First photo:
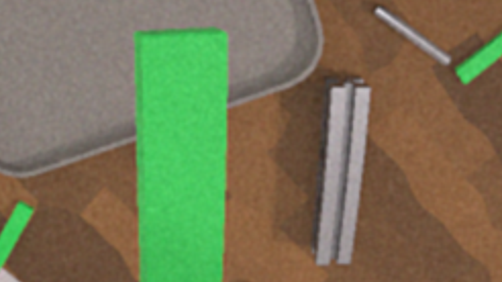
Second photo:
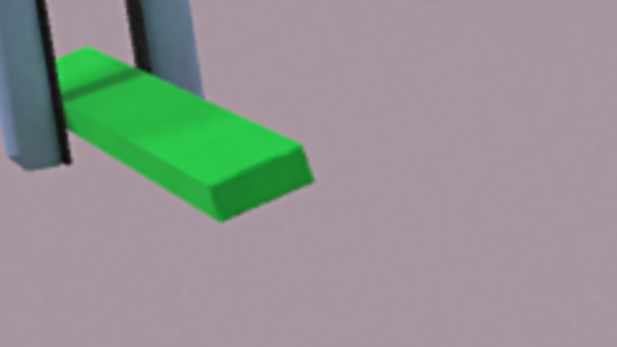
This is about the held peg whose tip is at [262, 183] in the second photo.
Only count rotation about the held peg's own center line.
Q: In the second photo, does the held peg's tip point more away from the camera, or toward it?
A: Toward

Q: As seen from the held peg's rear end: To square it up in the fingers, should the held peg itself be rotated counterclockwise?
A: Yes

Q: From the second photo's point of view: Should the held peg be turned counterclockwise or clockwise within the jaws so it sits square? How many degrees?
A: Clockwise, 12 degrees
